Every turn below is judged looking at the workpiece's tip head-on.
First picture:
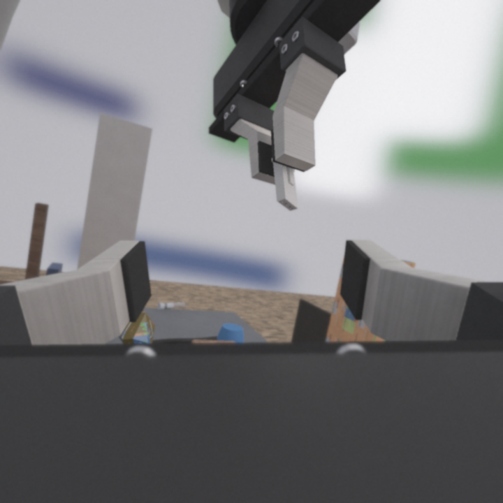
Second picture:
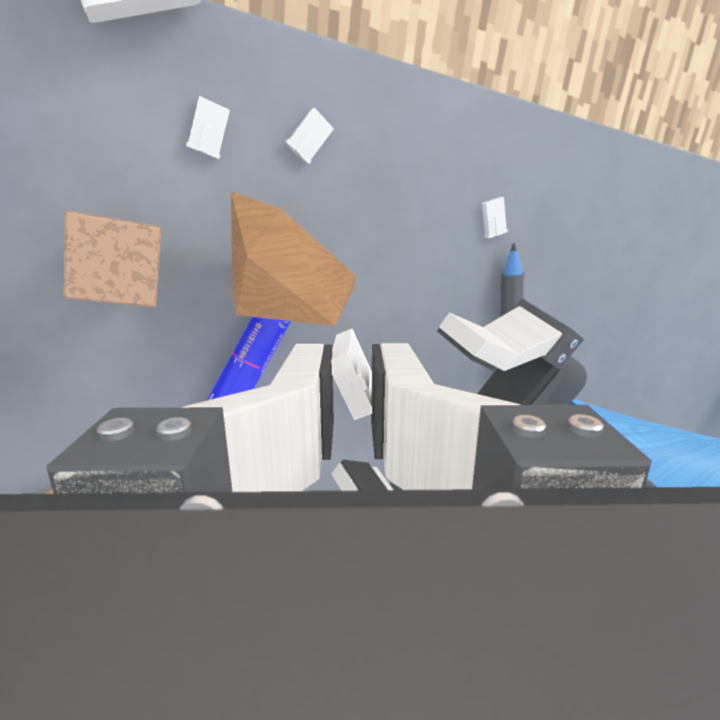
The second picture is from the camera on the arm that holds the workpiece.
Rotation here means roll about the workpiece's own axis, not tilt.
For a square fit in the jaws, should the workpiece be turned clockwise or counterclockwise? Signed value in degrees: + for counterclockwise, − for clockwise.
+23.4
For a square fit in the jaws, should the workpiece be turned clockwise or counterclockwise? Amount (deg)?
23.4° counterclockwise
